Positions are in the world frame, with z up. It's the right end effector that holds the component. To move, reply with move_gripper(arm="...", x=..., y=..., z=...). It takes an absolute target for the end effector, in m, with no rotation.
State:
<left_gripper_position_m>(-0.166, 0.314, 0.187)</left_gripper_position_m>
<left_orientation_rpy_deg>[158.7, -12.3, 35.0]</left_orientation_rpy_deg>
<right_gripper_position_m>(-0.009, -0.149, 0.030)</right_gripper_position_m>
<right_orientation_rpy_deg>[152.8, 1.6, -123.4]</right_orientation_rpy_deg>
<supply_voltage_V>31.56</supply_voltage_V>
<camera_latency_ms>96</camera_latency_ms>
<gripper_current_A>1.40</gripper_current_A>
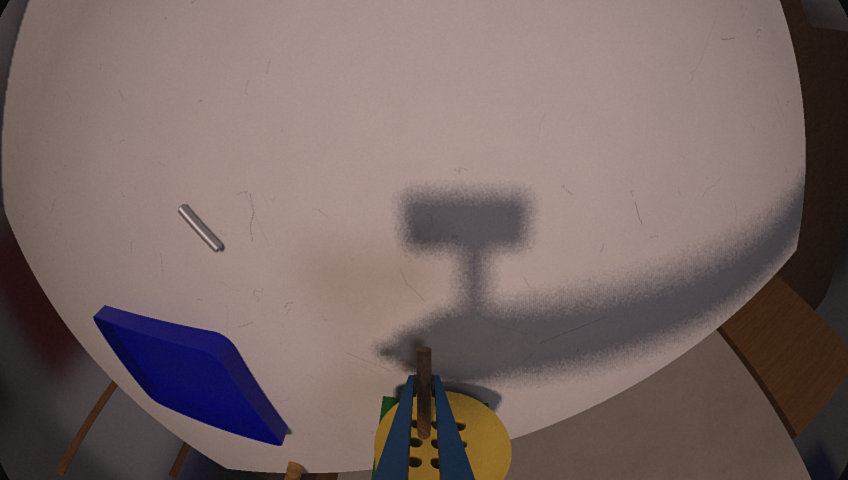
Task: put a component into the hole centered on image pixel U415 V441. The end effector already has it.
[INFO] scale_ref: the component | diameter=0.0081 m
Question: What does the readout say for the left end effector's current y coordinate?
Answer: 0.314 m
